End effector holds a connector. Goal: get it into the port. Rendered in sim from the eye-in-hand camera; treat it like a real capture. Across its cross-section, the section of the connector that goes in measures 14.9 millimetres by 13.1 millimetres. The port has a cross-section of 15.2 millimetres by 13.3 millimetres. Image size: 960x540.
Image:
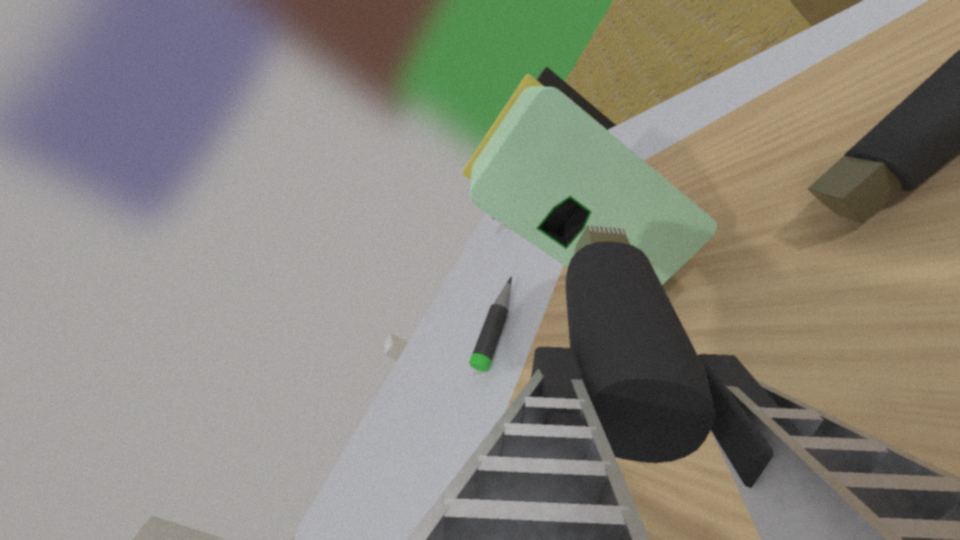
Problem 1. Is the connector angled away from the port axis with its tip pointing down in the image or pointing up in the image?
up
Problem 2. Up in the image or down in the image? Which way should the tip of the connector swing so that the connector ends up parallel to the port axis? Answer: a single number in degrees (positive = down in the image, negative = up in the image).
3
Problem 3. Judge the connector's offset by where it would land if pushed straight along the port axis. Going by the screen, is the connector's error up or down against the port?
The error is up on the screen.
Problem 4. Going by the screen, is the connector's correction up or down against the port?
The correction is down on the screen.
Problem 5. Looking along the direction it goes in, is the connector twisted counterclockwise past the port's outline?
Yes.
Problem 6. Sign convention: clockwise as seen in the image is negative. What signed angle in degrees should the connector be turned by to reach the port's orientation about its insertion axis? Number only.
-33
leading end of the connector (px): (599,252)
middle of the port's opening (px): (565,221)
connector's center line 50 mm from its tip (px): (639,398)
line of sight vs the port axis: 23°
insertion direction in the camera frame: [0.00, -0.45, 0.89]
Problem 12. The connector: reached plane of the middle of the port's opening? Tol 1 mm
no
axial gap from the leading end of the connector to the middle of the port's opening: 36 mm
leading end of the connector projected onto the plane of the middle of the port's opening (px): (569,211)
